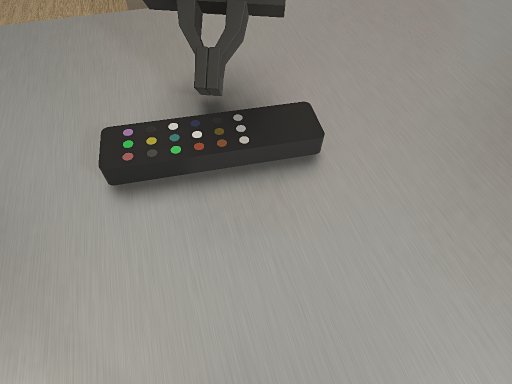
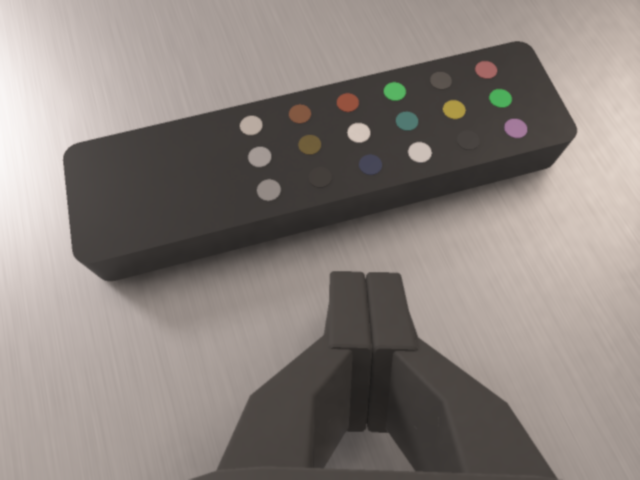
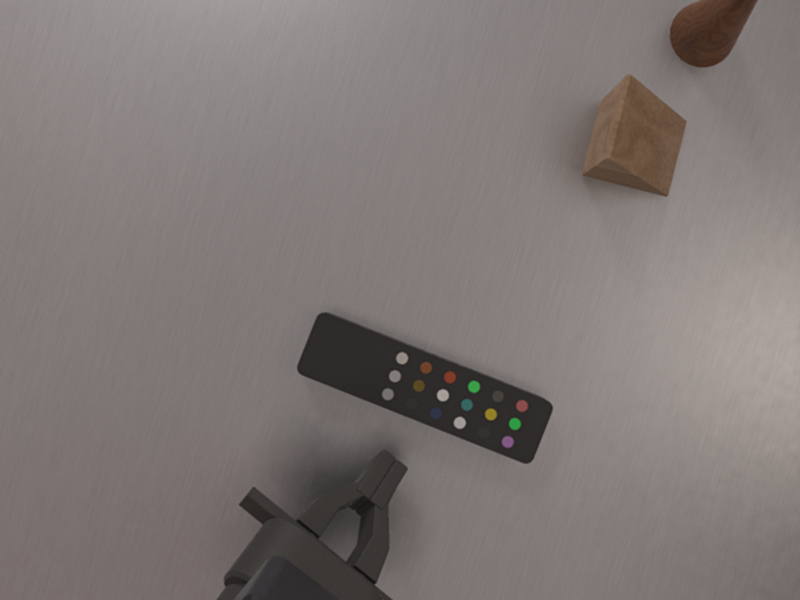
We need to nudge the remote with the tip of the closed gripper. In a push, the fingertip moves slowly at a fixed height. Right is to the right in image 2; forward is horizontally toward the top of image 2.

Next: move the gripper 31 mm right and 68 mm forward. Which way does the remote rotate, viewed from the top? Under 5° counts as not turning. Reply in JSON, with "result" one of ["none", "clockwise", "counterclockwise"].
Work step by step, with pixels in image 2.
The push goes from [363, 310] to [451, 111].
In image 2, it goes mostly up.
The center of mass is at [322, 156]. Projected to the push's height, it's at [322, 150].
The push's line passes right of the center of mass.
Pushing up, right of the center of mass, turns it counterclockwise.
Answer: {"result": "counterclockwise"}
